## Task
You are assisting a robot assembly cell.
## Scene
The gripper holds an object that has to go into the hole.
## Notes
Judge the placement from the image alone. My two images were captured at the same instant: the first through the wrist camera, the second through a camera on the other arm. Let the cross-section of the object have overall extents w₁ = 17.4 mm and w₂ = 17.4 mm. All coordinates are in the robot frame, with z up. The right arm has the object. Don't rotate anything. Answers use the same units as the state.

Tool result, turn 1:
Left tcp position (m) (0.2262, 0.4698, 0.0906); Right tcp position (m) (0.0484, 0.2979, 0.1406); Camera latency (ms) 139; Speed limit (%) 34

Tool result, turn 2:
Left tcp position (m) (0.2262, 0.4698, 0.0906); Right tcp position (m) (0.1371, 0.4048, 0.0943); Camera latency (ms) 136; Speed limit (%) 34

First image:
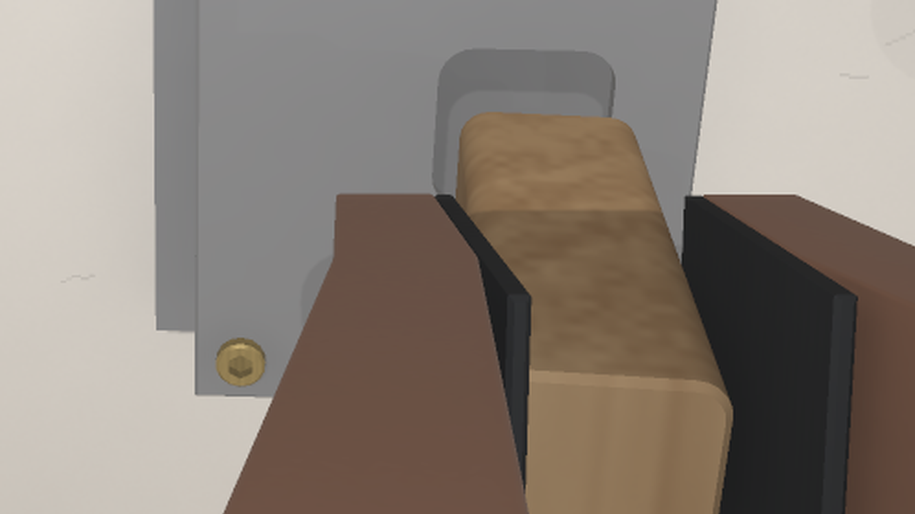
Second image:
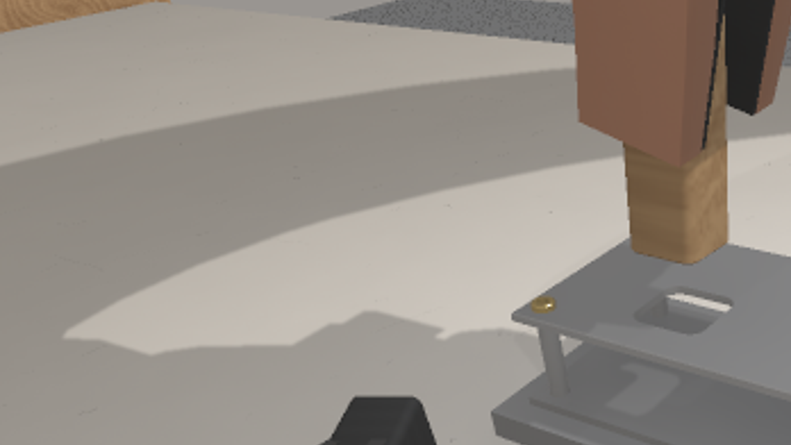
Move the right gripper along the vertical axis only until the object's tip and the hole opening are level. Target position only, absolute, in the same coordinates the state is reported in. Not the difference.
(0.1371, 0.4048, 0.0781)
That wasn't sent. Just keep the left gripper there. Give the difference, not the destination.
(0.0000, 0.0000, 0.0000)
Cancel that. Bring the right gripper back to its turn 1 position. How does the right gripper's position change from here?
(-0.0887, -0.1069, 0.0463)
